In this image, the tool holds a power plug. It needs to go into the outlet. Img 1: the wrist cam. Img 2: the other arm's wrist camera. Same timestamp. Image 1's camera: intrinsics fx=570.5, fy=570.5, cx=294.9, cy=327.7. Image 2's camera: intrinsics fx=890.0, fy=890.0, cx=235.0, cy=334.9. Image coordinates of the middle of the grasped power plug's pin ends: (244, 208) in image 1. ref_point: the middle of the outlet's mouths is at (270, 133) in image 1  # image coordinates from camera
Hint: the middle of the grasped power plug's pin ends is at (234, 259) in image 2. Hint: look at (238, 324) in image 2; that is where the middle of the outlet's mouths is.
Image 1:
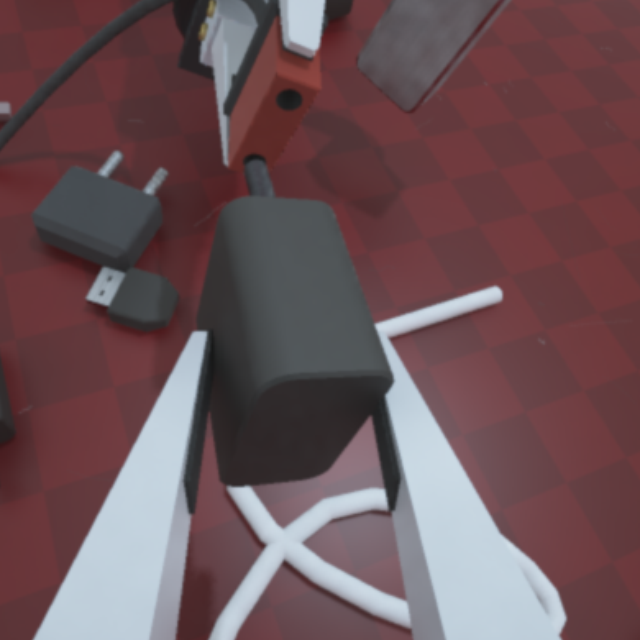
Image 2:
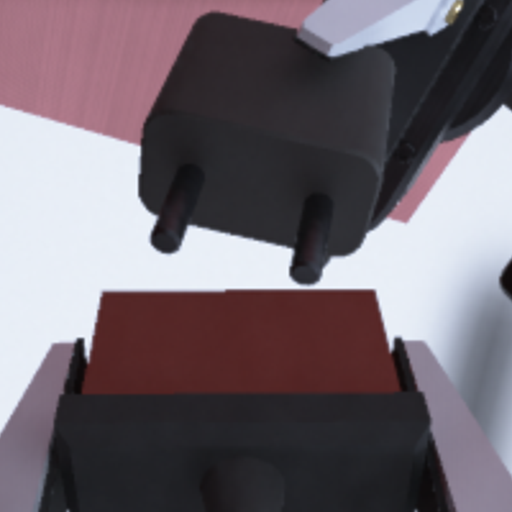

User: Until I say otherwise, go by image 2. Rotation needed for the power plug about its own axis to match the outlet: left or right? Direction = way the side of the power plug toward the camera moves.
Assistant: Left
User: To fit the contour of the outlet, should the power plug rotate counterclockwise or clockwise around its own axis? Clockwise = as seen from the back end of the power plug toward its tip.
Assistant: Clockwise
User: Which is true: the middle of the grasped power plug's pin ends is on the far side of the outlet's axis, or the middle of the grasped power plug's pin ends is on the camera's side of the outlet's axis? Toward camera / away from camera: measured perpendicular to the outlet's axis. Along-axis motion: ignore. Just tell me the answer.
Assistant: Far side
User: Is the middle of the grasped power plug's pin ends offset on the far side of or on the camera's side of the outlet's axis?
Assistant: Far side
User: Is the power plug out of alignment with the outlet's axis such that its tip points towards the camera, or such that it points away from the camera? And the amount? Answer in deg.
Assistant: Away, 7 degrees
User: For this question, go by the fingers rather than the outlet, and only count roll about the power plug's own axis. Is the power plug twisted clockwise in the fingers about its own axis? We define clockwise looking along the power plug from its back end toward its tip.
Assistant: Yes
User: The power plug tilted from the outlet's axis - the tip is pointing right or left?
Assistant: Left
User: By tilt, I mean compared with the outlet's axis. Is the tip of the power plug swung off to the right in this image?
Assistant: No.
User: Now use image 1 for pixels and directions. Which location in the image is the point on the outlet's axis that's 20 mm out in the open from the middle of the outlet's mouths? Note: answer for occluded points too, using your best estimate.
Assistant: (270, 206)
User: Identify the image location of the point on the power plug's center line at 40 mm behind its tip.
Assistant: (287, 385)
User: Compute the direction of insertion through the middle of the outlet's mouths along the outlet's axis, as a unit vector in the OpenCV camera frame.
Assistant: [-0.02, -0.89, 0.46]
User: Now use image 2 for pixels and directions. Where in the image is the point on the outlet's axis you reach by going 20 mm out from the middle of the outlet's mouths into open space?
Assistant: (236, 231)
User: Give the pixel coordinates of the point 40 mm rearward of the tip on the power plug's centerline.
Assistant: (279, 107)
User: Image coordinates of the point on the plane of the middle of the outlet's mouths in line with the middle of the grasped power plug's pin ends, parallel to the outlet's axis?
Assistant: (236, 363)
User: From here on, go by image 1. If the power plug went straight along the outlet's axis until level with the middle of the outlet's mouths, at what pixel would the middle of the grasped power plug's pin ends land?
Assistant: (247, 125)
